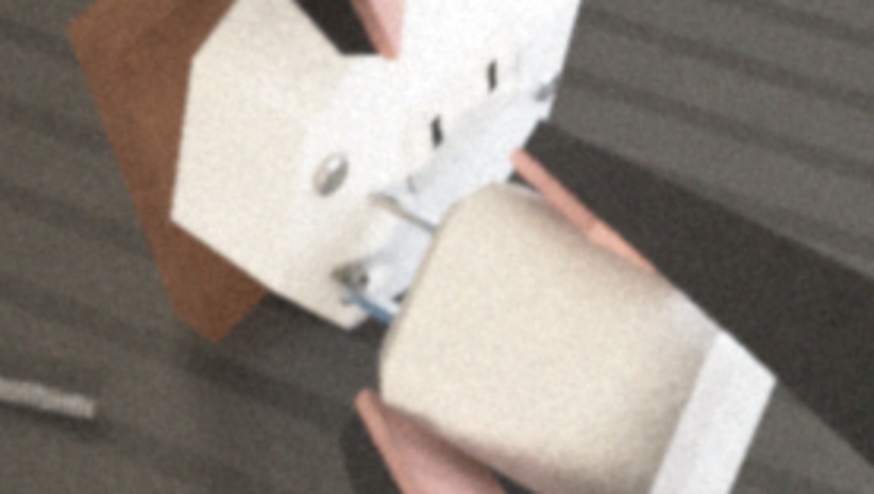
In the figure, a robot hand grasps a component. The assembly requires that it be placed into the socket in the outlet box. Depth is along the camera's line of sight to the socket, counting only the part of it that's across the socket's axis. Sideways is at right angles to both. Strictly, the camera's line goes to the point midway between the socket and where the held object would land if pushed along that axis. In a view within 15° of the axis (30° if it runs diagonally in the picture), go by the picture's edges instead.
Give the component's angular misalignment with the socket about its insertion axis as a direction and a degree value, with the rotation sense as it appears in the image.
anticlockwise 34 deg

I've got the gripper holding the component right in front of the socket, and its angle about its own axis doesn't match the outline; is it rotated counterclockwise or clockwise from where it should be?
It's rotated 34° counterclockwise from where it should be.

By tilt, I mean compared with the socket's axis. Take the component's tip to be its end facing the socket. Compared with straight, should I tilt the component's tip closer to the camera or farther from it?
Closer to the camera.

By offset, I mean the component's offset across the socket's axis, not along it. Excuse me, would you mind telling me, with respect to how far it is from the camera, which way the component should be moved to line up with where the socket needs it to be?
Farther from the camera

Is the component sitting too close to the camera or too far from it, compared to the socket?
Too close

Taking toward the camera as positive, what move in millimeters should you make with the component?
-7.0 mm

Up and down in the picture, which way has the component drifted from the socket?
Down

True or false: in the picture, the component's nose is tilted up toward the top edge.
False

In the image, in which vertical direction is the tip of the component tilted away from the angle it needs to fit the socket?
Down
